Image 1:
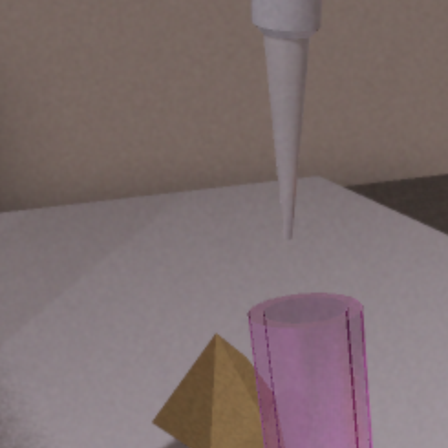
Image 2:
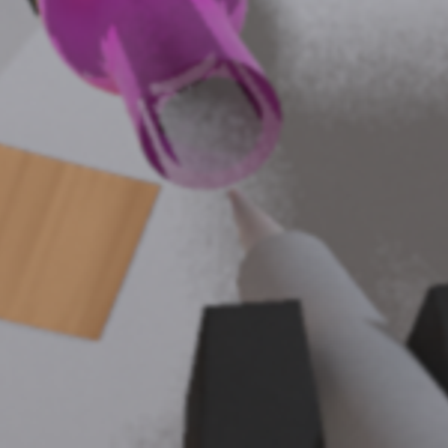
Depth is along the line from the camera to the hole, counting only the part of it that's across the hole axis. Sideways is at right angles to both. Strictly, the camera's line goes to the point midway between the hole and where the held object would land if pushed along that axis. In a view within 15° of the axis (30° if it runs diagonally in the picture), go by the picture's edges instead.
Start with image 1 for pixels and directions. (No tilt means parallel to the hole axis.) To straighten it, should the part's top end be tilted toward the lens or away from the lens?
Away from the lens, 9 degrees.

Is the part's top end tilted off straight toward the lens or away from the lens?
Toward the lens, 9 degrees.

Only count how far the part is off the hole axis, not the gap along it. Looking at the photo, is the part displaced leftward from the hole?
Yes

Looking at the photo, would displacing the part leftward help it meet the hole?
No

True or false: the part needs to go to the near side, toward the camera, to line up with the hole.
True

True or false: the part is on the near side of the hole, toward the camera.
False

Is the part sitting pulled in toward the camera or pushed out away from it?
Pushed out away from the camera, 3.6 mm.

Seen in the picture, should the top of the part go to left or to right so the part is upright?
left
